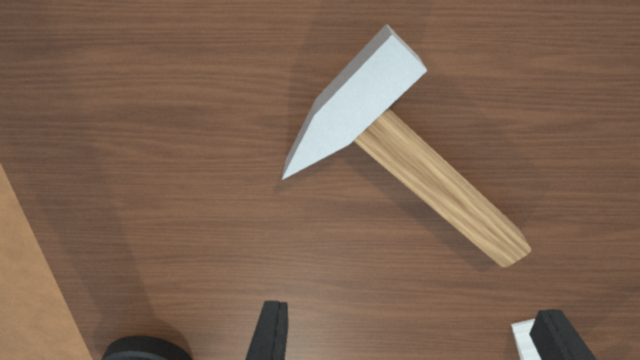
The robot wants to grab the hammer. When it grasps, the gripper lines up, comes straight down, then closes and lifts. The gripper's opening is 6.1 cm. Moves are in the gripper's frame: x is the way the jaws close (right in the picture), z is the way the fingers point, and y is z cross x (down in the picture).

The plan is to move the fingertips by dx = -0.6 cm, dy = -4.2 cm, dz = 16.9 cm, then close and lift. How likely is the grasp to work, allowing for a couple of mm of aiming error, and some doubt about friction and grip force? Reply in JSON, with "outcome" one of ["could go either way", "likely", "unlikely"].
{"outcome": "unlikely"}

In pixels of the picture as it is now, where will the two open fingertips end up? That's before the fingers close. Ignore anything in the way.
[303, 12] and [416, 14]

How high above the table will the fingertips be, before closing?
0.9 cm

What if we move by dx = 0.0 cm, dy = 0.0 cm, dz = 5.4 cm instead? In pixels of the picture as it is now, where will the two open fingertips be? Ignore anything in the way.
[302, 194] and [471, 198]

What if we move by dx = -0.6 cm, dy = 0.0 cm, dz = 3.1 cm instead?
[277, 235] and [472, 240]
